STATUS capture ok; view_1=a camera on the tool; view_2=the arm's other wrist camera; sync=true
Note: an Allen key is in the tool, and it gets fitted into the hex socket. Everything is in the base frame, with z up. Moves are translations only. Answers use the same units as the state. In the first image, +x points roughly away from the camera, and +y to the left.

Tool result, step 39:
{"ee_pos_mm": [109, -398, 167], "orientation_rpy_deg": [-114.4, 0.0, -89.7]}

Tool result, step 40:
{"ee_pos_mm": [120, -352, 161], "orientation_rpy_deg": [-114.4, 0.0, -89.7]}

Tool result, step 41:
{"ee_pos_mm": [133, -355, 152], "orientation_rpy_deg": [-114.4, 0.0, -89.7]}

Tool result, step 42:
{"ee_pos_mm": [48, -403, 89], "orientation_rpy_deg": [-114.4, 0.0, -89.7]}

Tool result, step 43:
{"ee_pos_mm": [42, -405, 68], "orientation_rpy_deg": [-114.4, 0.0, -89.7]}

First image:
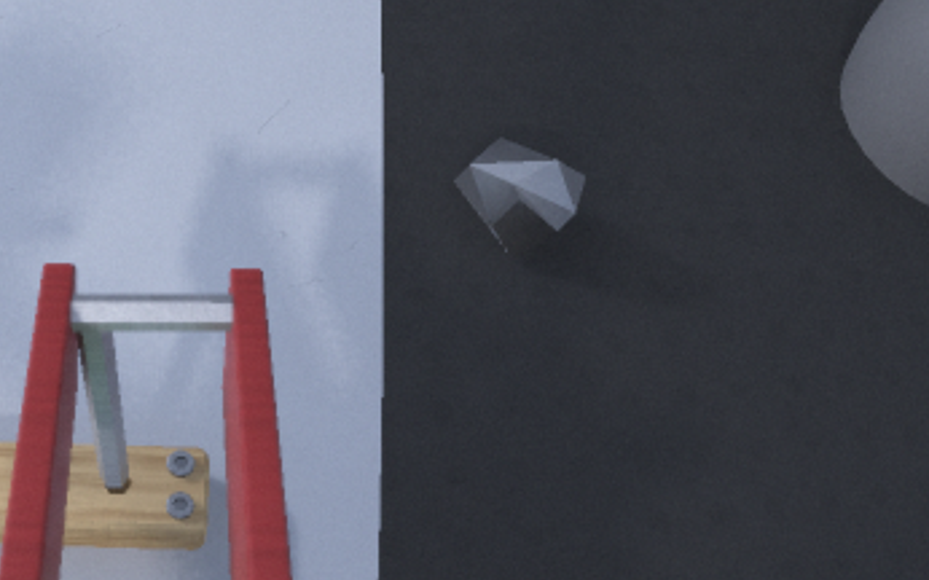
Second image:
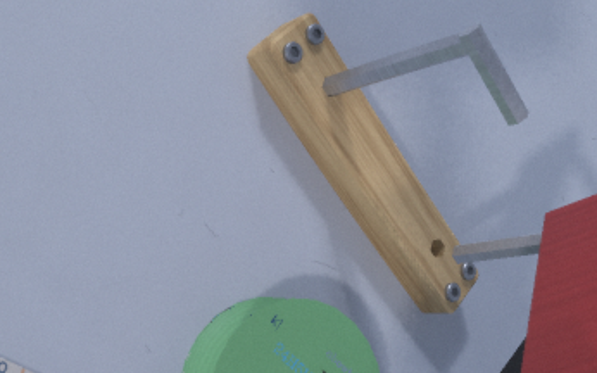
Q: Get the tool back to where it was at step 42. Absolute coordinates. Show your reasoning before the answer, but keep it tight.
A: Now at [42, -405, 68]
Move by [6, 2, 21]
x: 42 + 6 = 48
y: -405 + 2 = -403
z: 68 + 21 = 89
Final answer: [48, -403, 89]
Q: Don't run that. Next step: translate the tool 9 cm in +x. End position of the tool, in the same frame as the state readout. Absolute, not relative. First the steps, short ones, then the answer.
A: Now at [42, -405, 68]
Move by [90, 0, 0]
x: 42 + 90 = 132
y: -405 + 0 = -405
z: 68 + 0 = 68
Final answer: [132, -405, 68]
